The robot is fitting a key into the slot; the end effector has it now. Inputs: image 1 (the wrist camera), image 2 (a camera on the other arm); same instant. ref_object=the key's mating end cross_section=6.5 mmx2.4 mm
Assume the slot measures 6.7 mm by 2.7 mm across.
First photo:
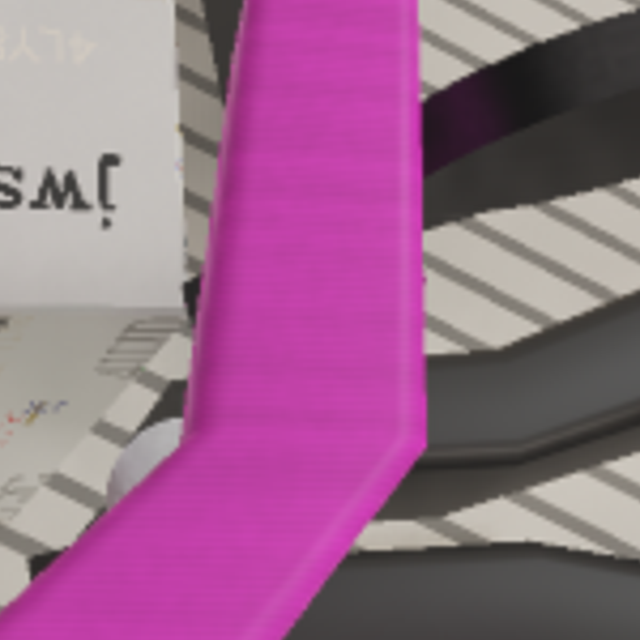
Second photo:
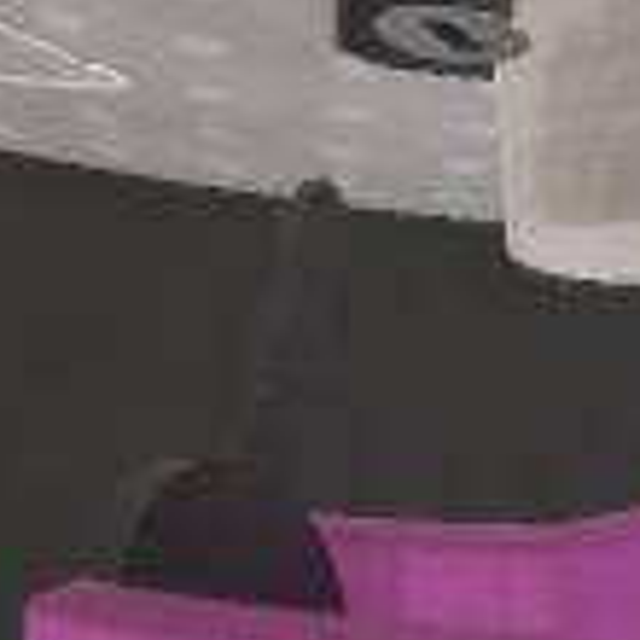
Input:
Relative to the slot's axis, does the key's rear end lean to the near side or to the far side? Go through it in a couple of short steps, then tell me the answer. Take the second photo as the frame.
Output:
If it were straight, the key would be seen about 77° from end-on
It's seen about 56° from end-on
Its rear end leans 77 - 56 = 21° to the near side, so its tip points to the far side
So: near side
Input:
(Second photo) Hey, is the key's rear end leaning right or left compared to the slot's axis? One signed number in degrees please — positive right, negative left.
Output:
-5
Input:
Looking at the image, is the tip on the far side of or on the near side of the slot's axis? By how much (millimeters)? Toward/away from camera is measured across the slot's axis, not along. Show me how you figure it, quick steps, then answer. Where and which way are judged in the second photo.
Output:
The second photo: tip at (322, 186), slot at (452, 35)
The first photo: tip at (197, 308), slot at (192, 504)
Let g be the gap along the axis, d the offset away from the second photo's camera, and s the offset to the right in the second photo
s ≈ -8.7 mm
In the second photo it looks 13.3 mm out along the axis: 0.94 g + 0.35 d + 0.01 s = 13.3
In the first photo it looks -8.9 mm across the axis (right is positive): -0.88 d + 0.47 s = -8.9
Solving: g = 12.2 mm, d = 5.5 mm
So: 5.5 mm to the far side
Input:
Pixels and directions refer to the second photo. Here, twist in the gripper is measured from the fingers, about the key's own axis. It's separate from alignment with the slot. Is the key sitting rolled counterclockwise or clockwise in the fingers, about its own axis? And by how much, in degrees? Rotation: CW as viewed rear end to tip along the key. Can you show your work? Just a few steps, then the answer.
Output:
Across its tip, its midline runs from (309, 188) to (335, 184)
Square in the fingers, that would run from (307, 185) to (337, 187)
So it's rolled about 20° counterclockwise
So: 20° counterclockwise
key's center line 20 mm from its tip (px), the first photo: (394, 216)
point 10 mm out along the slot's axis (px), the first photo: (229, 466)
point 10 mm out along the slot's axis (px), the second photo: (439, 157)
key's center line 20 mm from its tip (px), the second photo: (270, 410)
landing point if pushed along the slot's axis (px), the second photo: (343, 40)
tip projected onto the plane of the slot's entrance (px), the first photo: (156, 366)
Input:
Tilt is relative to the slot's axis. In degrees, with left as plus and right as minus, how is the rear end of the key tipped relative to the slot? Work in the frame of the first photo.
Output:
-21°
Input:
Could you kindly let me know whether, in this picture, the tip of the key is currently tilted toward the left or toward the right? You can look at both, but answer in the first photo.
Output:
The tip is tilted toward the left.
